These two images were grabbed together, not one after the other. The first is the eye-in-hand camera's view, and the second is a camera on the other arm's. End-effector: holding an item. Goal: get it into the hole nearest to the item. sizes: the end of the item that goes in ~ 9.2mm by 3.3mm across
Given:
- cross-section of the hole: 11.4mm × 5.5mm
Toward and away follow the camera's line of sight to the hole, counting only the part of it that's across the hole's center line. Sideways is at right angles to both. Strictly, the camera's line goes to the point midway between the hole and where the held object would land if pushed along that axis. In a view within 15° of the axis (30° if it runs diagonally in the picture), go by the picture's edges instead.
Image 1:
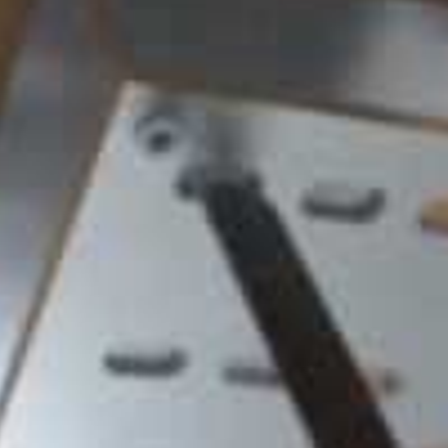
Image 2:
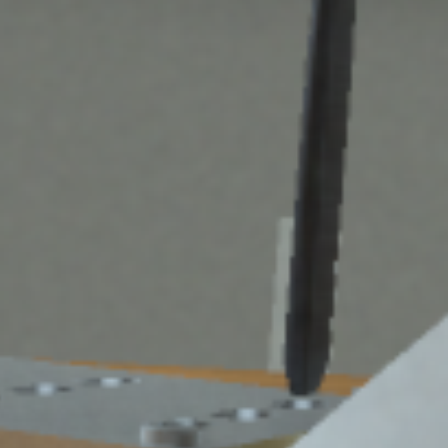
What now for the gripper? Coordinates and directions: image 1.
Shift the item 0.9 mm left. Then slide it straight in.
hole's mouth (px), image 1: x=219, y=185
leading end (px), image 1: x=230, y=189
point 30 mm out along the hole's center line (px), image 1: x=301, y=355
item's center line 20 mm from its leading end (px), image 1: x=283, y=298
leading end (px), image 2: x=303, y=393
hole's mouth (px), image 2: x=300, y=404
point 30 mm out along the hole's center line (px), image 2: x=319, y=160
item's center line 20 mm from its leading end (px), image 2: x=316, y=230
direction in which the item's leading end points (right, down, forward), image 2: [-0.08, 0.99, 0.12]
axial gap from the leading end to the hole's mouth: 1.4 mm
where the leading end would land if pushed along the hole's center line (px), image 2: x=303, y=405
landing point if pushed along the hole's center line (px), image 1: x=226, y=181
